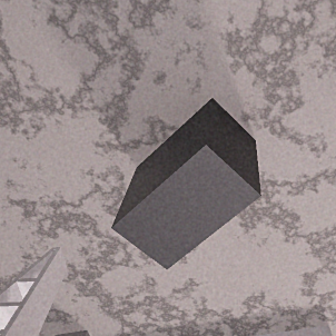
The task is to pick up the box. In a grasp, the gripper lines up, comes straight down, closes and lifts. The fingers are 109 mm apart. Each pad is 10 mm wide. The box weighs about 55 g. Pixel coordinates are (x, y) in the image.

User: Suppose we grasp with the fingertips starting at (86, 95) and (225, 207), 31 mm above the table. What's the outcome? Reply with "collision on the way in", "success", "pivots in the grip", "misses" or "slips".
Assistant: success
